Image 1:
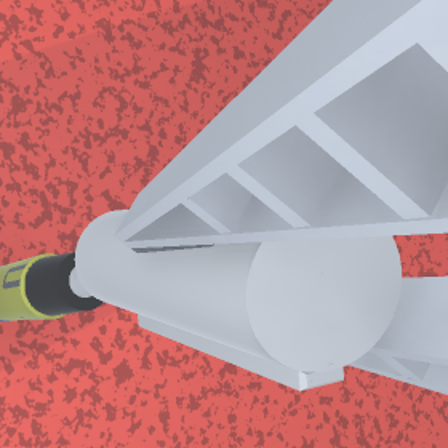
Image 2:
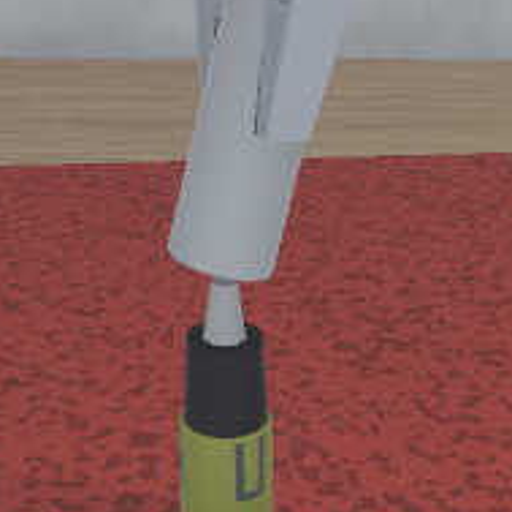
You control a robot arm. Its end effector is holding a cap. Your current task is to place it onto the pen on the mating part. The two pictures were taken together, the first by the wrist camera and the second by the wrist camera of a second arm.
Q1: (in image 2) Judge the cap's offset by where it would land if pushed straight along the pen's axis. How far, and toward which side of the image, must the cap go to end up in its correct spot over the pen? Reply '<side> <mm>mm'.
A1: right 0.7mm
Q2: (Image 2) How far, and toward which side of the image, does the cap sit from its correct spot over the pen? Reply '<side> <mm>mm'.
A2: left 0.7mm
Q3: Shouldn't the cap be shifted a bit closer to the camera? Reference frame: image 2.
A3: No
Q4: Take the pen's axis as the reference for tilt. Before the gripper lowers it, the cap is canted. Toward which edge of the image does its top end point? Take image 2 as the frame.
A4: Right
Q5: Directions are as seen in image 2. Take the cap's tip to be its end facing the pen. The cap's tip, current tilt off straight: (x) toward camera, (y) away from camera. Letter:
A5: x
